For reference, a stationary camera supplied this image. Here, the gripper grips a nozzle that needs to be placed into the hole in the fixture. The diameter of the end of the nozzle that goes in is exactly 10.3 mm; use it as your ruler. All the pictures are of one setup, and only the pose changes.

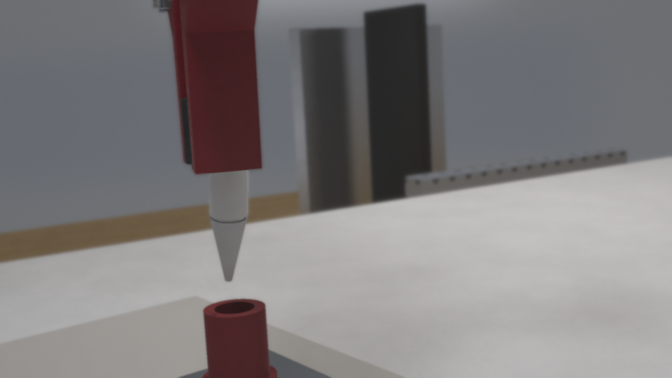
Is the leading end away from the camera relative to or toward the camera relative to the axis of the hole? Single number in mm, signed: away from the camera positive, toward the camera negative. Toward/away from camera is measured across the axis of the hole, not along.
2

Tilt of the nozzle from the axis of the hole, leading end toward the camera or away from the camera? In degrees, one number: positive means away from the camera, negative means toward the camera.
10

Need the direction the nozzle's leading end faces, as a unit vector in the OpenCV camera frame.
[-0.04, 0.95, 0.31]

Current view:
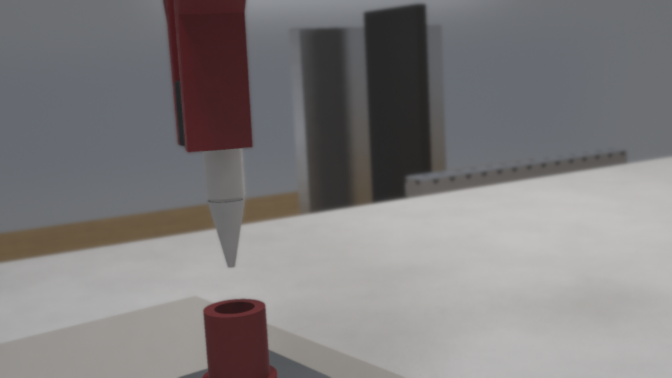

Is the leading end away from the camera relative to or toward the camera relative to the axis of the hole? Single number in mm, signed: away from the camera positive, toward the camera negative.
0

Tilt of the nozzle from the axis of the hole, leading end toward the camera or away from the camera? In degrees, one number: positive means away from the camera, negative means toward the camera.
0

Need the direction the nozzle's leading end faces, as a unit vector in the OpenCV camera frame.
[0.05, 0.99, 0.15]

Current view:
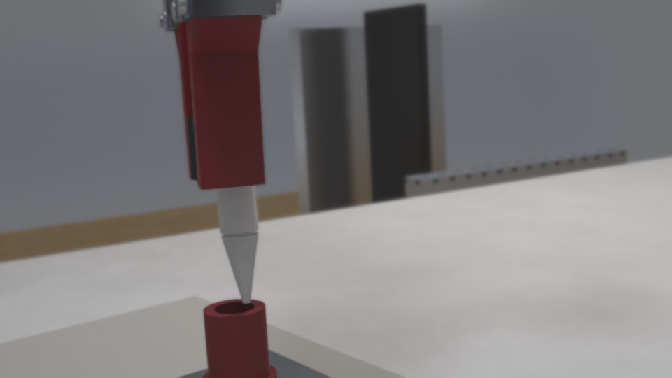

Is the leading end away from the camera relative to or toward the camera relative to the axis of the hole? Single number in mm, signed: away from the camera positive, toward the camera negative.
-4

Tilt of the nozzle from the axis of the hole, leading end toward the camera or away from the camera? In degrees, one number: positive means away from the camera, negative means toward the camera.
-5

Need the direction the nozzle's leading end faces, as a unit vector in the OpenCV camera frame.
[0.09, 0.99, 0.07]

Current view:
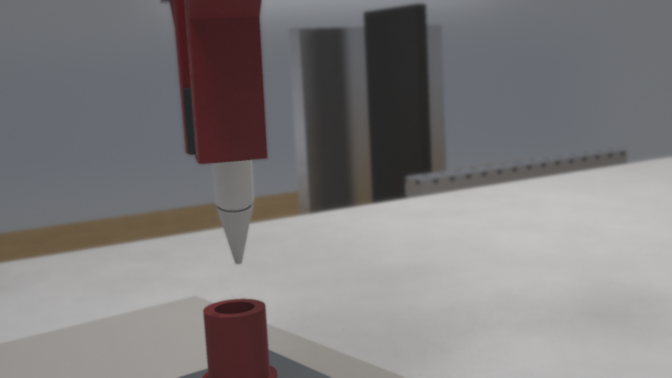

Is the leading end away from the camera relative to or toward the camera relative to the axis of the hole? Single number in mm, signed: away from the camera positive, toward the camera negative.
5

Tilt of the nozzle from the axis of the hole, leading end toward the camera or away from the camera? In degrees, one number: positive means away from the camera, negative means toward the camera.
19

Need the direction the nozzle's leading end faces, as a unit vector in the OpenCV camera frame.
[0.00, 0.89, 0.46]

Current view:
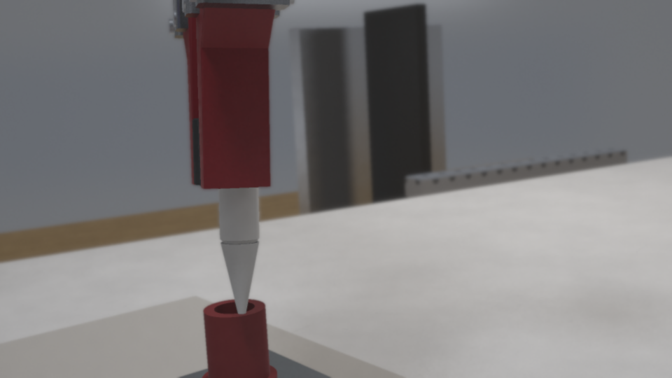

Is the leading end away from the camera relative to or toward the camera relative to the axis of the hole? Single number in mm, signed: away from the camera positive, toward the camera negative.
-12

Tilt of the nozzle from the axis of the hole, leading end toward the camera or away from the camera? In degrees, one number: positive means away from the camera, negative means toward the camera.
-5

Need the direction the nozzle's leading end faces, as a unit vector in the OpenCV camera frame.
[0.02, 1.00, 0.06]

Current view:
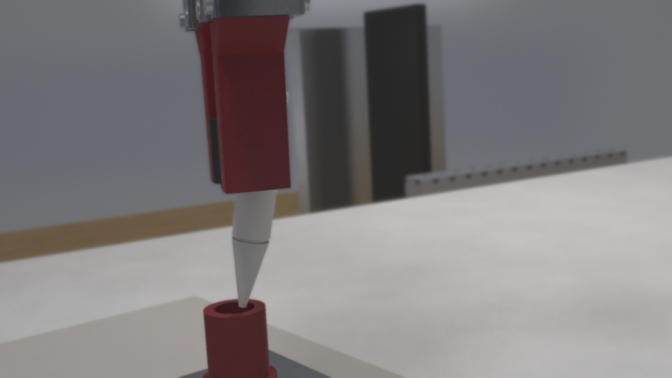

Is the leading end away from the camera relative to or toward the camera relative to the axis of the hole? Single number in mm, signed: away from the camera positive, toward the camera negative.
-5

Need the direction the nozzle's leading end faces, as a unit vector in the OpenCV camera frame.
[-0.13, 0.98, 0.15]

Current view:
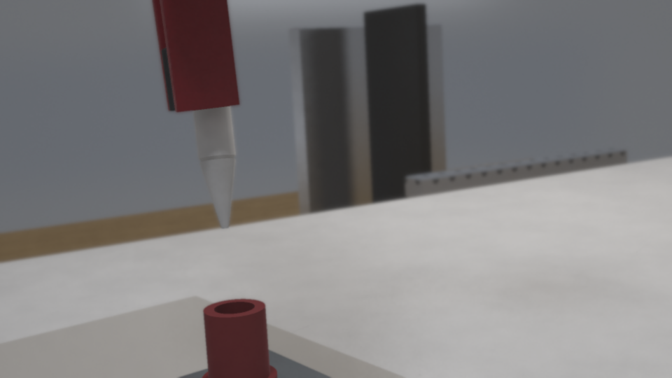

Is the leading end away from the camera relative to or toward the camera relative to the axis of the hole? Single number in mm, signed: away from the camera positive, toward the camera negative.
2

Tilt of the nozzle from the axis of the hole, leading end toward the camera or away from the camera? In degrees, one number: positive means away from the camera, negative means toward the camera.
-12

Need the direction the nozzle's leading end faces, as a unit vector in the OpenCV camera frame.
[0.12, 0.99, -0.05]

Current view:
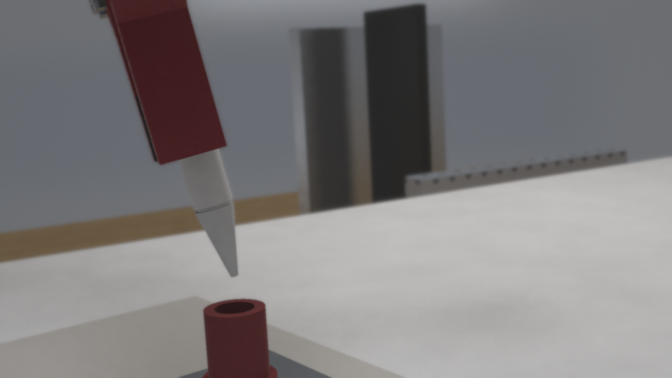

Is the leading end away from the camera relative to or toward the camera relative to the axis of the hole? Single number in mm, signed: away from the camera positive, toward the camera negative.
-12

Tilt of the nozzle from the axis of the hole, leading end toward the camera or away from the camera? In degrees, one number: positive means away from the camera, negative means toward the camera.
-2

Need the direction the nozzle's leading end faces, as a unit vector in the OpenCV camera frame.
[0.26, 0.95, 0.14]
